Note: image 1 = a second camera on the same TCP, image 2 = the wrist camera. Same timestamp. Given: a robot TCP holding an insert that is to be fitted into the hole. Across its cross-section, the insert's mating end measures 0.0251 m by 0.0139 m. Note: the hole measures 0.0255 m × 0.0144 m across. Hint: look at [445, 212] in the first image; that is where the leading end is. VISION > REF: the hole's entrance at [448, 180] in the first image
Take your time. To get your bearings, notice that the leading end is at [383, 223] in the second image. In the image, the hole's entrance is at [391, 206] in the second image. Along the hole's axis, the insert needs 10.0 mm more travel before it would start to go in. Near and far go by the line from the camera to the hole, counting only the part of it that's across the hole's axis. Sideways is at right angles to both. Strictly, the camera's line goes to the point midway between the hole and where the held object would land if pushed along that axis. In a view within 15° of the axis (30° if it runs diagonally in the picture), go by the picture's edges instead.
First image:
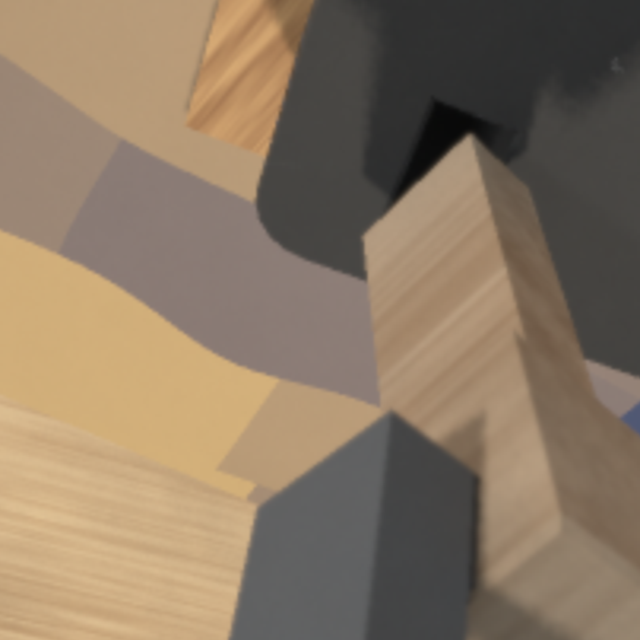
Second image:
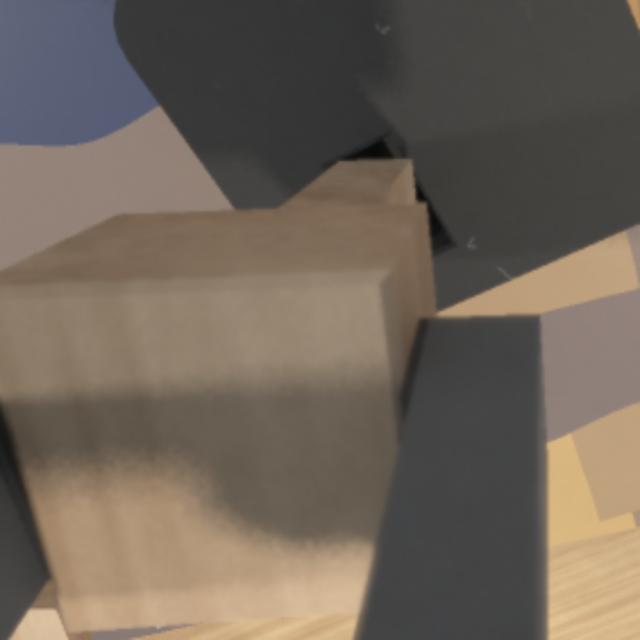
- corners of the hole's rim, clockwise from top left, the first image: [435, 102], [515, 135], [460, 251], [384, 223]
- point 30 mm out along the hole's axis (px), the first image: [438, 284]
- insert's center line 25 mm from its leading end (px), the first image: [462, 289]
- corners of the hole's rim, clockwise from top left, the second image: [327, 166], [388, 137], [451, 243], [393, 270]
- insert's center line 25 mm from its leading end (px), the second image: [362, 253]
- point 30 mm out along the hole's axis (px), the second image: [366, 266]
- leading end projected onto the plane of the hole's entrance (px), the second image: [390, 205]
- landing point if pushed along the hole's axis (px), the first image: [448, 179]
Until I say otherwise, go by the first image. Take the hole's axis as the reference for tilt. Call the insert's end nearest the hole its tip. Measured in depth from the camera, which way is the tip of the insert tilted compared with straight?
Away from the camera
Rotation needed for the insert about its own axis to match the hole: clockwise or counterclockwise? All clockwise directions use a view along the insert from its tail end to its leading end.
counterclockwise
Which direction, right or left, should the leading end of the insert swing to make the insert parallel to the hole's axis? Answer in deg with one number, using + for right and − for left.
8
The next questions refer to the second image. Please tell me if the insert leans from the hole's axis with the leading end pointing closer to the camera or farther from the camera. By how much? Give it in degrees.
10° farther
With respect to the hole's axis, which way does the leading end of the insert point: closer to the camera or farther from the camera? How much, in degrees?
10° farther
